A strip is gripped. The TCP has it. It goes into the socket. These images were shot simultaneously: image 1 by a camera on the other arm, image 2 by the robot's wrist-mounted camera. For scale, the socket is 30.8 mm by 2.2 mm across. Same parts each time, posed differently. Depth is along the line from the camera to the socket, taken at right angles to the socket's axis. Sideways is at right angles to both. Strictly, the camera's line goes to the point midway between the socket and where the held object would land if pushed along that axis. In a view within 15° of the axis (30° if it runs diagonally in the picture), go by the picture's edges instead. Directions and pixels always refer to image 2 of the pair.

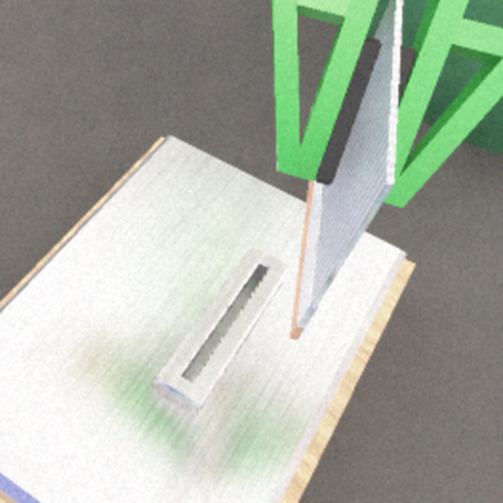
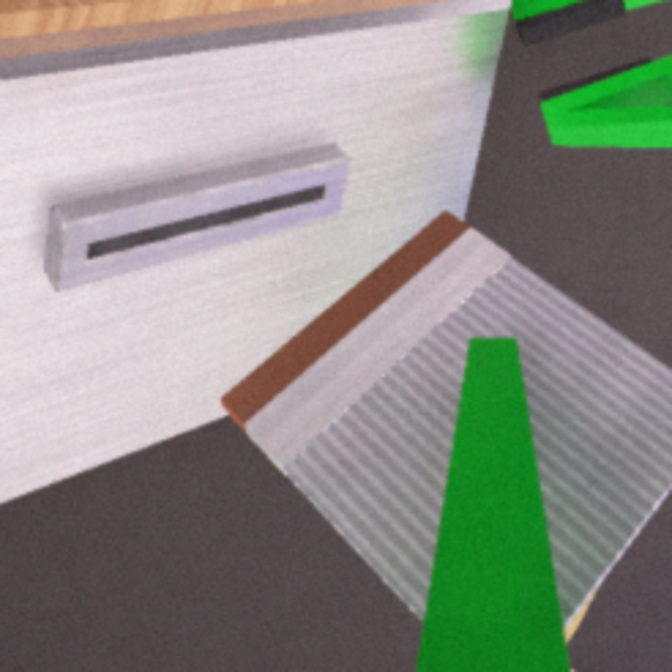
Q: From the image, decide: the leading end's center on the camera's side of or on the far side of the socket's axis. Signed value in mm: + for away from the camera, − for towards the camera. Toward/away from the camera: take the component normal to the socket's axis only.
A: -5.2

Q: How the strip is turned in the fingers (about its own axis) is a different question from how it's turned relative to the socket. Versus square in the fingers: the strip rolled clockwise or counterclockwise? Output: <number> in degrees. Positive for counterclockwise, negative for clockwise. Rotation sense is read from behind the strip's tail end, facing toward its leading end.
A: 5.6

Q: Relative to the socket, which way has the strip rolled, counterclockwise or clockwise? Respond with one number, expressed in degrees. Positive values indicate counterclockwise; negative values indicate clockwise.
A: 20.0

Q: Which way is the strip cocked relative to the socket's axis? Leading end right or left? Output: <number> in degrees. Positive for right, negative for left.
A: -7.5

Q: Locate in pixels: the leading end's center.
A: [343, 299]

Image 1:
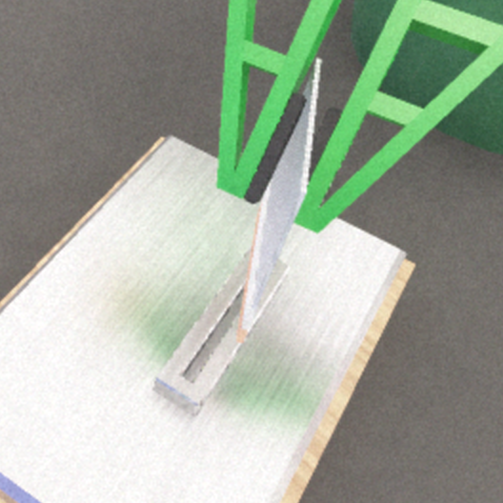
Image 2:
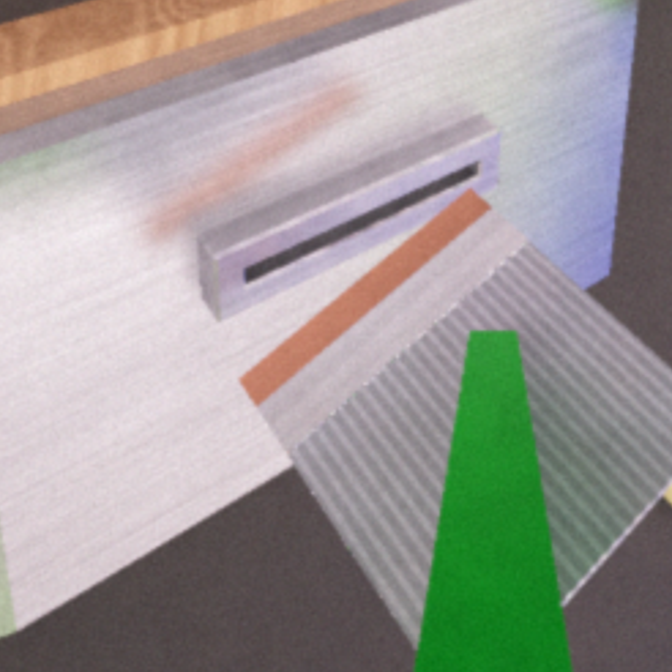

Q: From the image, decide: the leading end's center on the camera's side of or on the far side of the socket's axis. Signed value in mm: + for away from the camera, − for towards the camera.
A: -2.8

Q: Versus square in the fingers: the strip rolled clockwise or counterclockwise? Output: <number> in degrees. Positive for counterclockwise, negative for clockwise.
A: 15.7

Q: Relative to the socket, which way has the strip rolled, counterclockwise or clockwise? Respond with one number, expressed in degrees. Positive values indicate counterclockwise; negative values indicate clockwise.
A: 19.2

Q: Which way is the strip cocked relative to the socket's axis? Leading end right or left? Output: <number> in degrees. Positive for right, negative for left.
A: 0.0

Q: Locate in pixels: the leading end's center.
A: [362, 280]

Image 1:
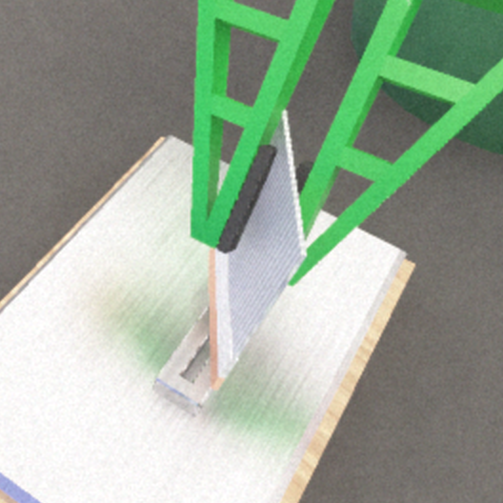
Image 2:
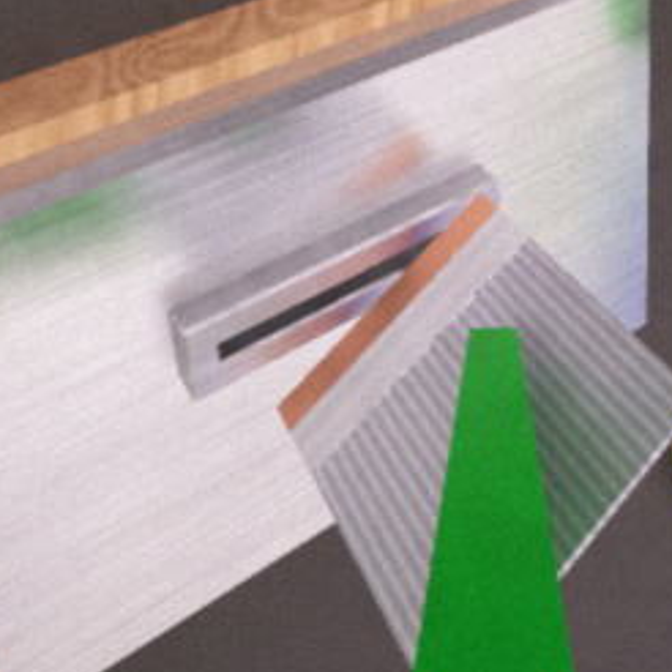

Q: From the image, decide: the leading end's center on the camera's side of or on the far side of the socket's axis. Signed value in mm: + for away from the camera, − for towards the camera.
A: 3.1

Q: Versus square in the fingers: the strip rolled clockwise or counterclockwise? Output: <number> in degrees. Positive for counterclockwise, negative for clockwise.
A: 29.9

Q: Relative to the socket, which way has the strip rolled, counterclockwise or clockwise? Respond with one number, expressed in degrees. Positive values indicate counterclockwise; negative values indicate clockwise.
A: 29.2

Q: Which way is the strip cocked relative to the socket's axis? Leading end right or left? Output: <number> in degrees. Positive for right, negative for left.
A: 1.8

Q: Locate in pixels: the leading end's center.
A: [385, 297]

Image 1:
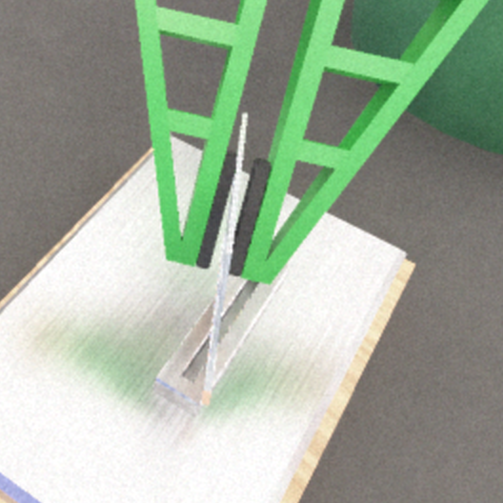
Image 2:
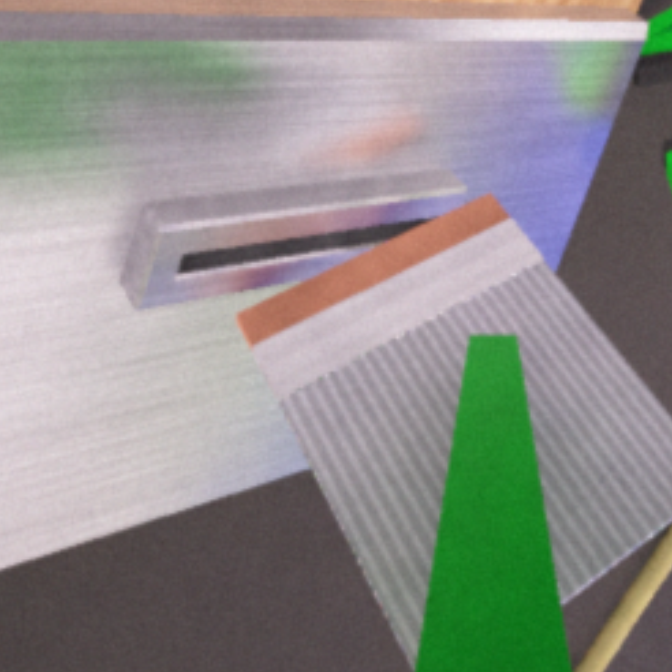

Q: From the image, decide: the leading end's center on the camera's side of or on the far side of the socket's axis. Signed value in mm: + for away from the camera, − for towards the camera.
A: 4.3

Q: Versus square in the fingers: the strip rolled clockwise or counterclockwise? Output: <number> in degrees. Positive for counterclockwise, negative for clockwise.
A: -0.3

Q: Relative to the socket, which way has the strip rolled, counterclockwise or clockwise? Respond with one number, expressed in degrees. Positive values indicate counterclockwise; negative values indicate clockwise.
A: 22.3

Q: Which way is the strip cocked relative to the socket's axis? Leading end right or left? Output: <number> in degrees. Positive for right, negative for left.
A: 5.2

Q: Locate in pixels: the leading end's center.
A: [372, 252]
